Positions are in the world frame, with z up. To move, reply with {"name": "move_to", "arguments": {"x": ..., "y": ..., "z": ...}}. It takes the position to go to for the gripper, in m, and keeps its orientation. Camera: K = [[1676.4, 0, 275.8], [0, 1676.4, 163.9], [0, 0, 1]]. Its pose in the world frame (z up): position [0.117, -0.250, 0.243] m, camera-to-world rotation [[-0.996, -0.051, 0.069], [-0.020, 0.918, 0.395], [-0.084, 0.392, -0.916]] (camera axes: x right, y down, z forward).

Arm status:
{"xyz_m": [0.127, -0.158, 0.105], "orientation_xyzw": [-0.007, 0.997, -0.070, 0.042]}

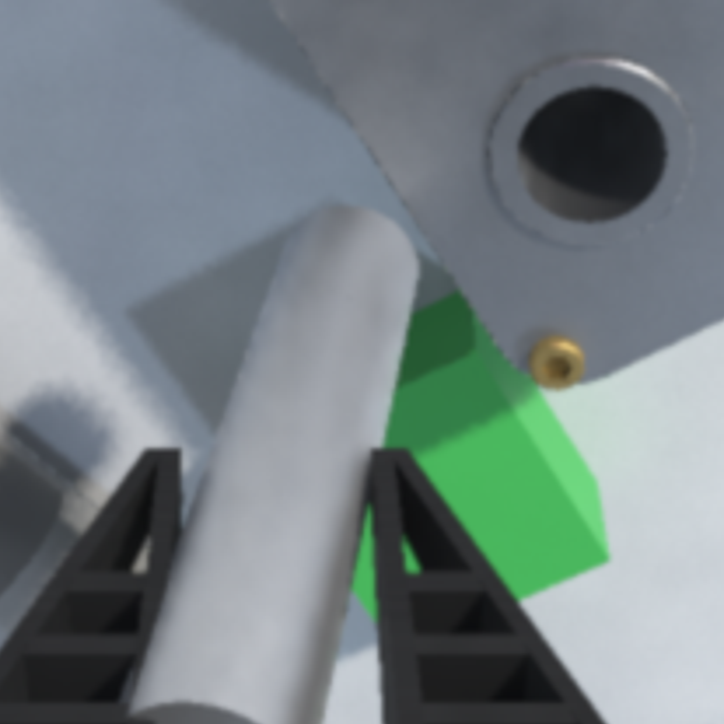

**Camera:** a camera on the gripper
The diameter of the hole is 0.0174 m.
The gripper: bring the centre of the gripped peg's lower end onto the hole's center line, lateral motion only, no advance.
{"name": "move_to", "arguments": {"x": 0.099, "y": -0.173, "z": 0.105}}

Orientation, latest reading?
[-0.007, 0.997, -0.070, 0.042]
